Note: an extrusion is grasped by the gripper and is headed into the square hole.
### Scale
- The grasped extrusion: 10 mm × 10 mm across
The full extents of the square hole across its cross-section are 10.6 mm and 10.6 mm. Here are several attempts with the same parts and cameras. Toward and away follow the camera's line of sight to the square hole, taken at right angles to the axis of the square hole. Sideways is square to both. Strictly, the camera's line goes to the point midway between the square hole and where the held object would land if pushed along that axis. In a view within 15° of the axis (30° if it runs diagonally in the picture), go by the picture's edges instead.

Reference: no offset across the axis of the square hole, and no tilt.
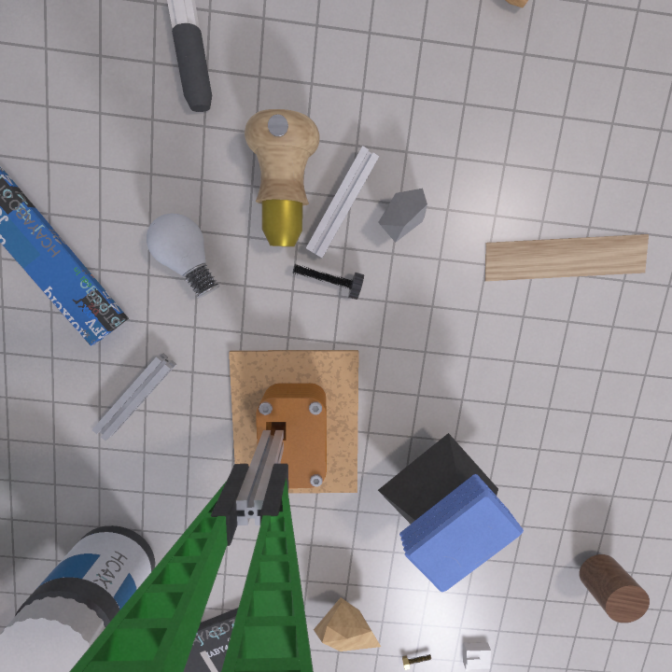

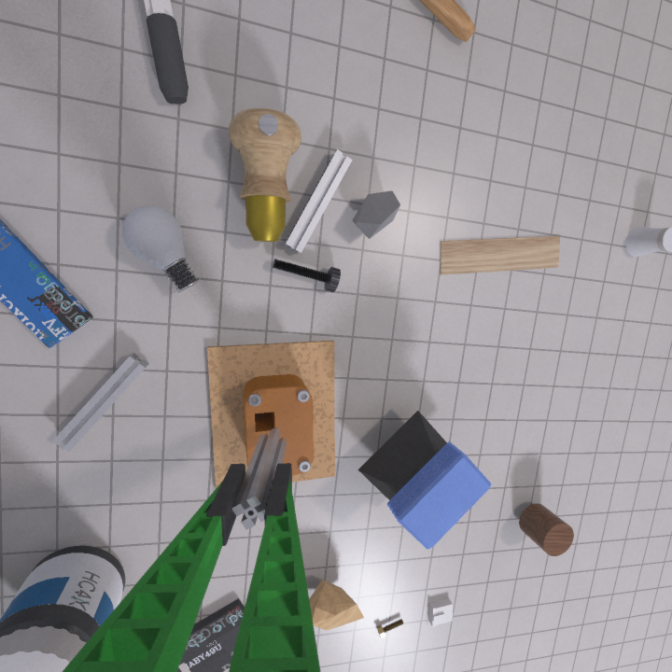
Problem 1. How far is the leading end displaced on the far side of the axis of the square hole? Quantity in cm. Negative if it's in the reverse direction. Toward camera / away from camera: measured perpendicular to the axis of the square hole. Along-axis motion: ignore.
0.38
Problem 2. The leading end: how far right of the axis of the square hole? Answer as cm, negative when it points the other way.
0.24
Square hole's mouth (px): x=264, y=421
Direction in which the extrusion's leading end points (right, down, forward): [-0.02, -0.19, 0.98]

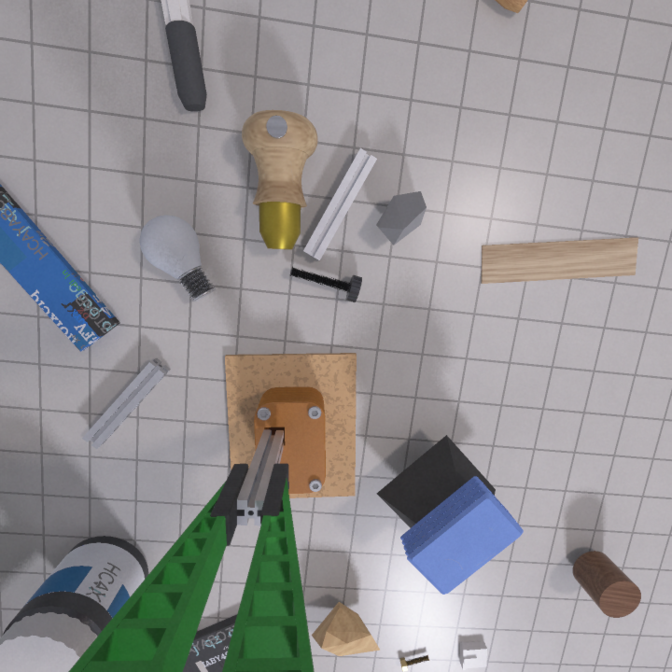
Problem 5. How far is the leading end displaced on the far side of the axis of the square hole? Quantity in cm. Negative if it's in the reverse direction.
-0.15
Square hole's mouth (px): x=274, y=436
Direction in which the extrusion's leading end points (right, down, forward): [-0.02, -0.19, 0.98]

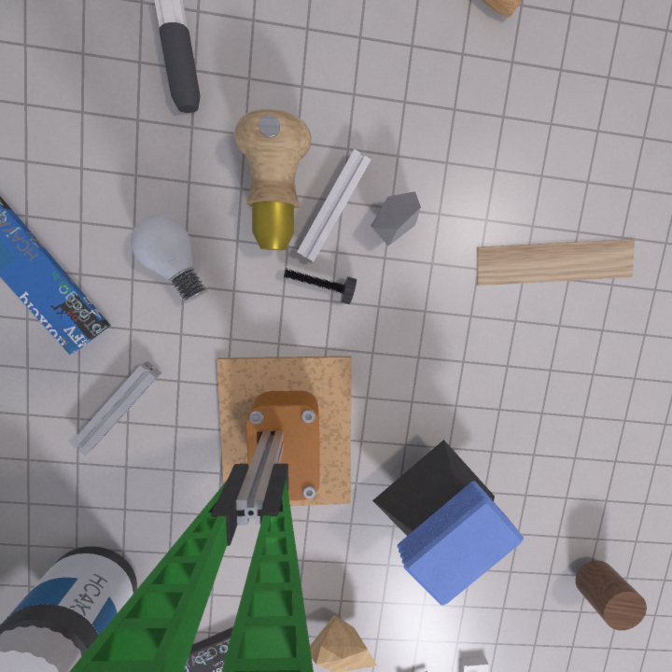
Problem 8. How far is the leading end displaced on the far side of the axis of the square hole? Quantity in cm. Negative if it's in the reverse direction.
-0.22
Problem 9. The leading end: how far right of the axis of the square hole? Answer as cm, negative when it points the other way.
0.29
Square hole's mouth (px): x=267, y=441
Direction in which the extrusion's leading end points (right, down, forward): [-0.02, -0.19, 0.98]

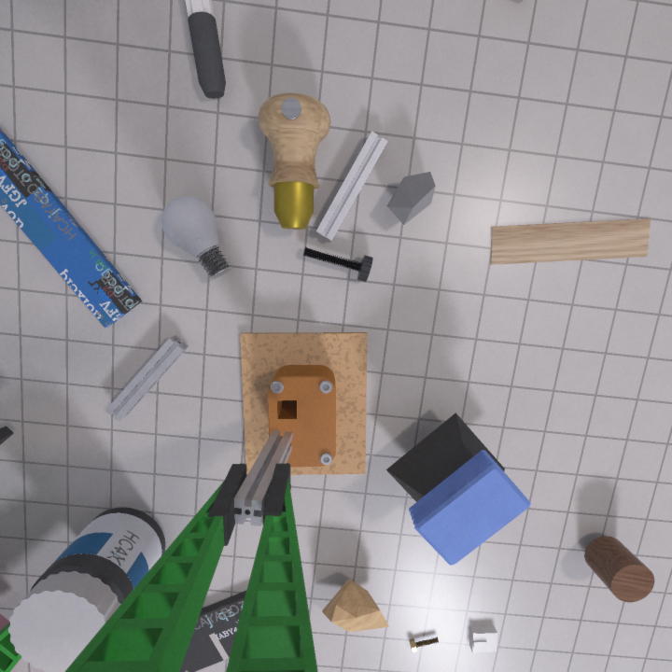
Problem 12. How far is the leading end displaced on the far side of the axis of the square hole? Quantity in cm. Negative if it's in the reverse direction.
1.01
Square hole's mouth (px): x=287, y=409
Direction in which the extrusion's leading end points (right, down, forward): [0.08, -0.17, 0.98]

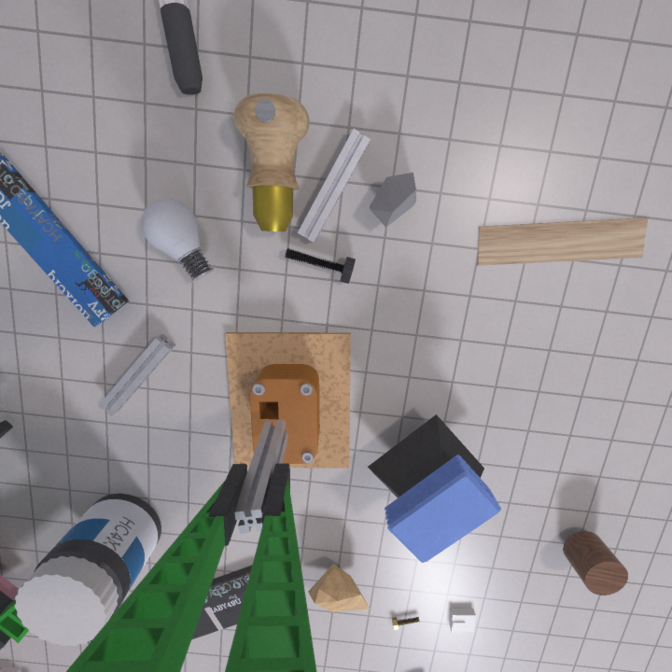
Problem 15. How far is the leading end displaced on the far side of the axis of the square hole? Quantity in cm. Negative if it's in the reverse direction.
-0.29
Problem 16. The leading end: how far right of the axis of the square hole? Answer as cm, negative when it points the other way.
0.72
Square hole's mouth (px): x=269, y=410
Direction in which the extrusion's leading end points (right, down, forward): [0.02, -0.34, 0.94]
